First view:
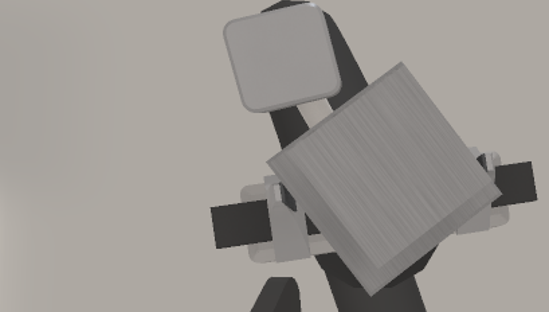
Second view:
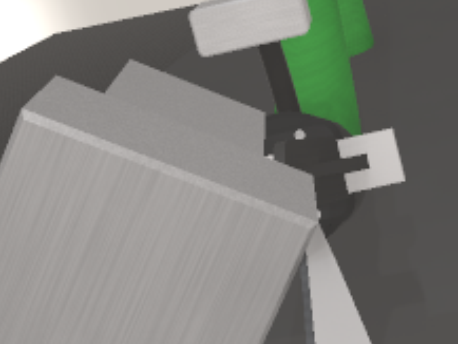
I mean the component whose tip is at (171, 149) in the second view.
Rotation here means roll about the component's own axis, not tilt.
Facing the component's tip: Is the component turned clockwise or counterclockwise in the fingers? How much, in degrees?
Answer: counterclockwise, 29°
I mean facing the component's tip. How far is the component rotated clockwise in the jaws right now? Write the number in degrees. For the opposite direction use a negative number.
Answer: -29
